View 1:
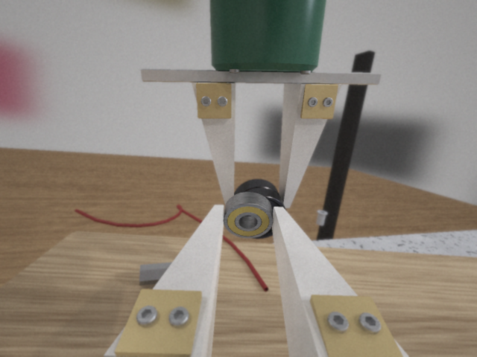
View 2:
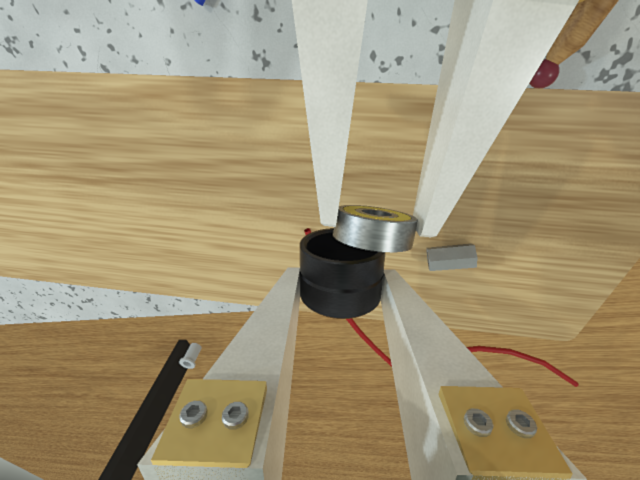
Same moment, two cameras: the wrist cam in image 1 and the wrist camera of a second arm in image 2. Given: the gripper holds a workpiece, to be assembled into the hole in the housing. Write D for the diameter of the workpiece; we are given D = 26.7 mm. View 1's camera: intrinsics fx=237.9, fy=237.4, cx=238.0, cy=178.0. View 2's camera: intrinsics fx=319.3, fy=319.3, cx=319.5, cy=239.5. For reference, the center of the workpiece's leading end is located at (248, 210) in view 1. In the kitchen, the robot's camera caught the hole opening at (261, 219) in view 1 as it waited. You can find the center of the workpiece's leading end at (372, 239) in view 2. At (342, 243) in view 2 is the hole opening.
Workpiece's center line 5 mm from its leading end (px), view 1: (248, 216)
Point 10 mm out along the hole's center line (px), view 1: (263, 229)
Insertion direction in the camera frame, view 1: [-0.08, -0.46, 0.88]
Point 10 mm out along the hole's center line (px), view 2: (343, 218)
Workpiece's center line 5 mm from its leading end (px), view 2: (374, 225)
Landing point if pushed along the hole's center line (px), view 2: (370, 257)
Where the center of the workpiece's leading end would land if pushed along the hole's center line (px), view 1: (246, 203)

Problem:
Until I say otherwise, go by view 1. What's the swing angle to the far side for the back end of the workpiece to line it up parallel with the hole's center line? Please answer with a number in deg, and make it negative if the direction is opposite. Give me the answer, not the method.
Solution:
-7

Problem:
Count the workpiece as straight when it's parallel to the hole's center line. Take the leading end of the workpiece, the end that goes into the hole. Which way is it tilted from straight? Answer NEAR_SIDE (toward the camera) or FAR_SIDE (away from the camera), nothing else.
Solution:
NEAR_SIDE

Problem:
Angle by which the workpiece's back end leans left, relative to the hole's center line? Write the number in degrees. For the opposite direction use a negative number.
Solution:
8

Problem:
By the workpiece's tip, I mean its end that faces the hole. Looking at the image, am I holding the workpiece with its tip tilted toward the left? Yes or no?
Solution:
No

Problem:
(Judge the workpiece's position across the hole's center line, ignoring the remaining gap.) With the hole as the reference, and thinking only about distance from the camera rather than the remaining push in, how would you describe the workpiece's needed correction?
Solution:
Further from the camera

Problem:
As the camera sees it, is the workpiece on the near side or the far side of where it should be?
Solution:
the near side

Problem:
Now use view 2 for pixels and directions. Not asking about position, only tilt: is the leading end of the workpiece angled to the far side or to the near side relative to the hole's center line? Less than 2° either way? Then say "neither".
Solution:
Near side

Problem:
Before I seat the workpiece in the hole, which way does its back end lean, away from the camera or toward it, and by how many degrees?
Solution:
Away from the camera, by 9 degrees.
